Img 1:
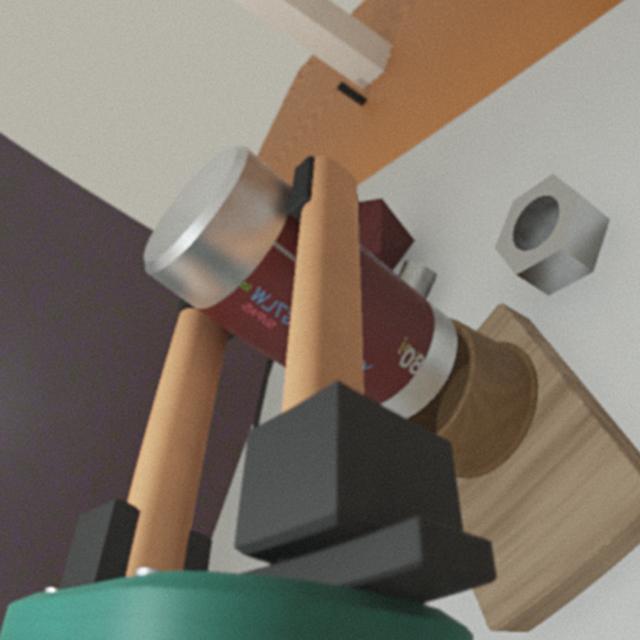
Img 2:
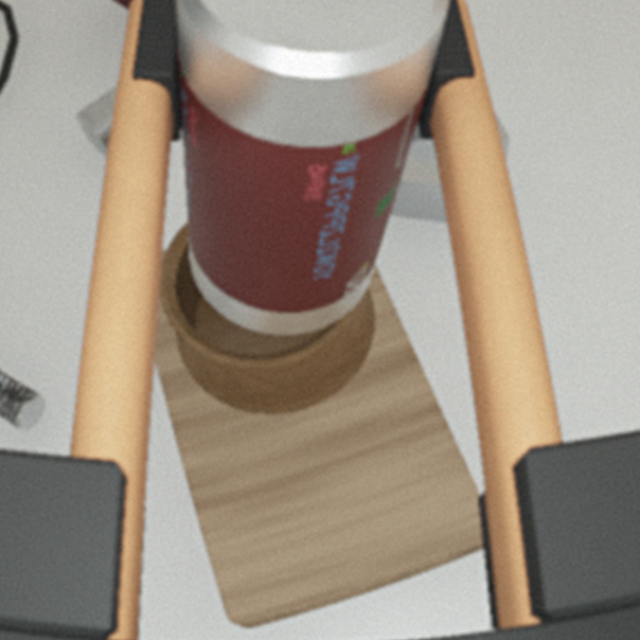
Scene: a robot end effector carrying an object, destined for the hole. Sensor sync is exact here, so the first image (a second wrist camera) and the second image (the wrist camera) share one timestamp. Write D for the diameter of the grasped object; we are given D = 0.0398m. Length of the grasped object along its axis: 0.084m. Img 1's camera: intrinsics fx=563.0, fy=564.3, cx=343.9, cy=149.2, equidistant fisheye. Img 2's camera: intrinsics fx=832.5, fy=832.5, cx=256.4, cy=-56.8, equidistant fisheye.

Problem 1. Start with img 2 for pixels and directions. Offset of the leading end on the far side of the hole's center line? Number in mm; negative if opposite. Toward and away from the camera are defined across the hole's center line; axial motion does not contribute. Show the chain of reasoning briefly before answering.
Img 2: leading end at (281,256), hole at (260,271)
Img 1: leading end at (408,367), hole at (420,383)
Let g be the gap along the axis, d the offset away from img 2's camera, and s the offset to the right in img 2
s ≈ 5.6 mm
In img 2 it looks 2.0 mm out along the axis: 0.48 g + 0.87 d - 0.03 s = 2.0
In img 1 it looks 5.7 mm out along the axis: 0.82 g + 0.5 d - 0.29 s = 5.7
Solving: g = 11.2 mm, d = -3.7 mm
=> -3.7
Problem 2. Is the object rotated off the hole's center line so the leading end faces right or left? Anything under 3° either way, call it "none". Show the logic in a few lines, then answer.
Leading end at (281,256)
50 mm back along its center line: (298,114)
If it were straight, that would be at (249,116)
The difference has a component of 48.3 px right
At about 5.84 px/mm, that's 48.3 / 5.84 = 8.3 mm
Its rear end leans asin(8.3 / 50) = 10° that way, so its leading end points left
=> Left
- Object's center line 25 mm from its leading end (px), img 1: (352,328)
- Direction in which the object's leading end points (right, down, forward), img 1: [0.69, 0.64, 0.35]
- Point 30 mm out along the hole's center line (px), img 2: (240,203)
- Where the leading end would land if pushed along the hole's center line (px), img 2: (287,279)
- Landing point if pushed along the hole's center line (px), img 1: (434,379)
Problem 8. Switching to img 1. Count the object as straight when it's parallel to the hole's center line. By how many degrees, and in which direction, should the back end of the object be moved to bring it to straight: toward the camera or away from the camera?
7°, away from the camera
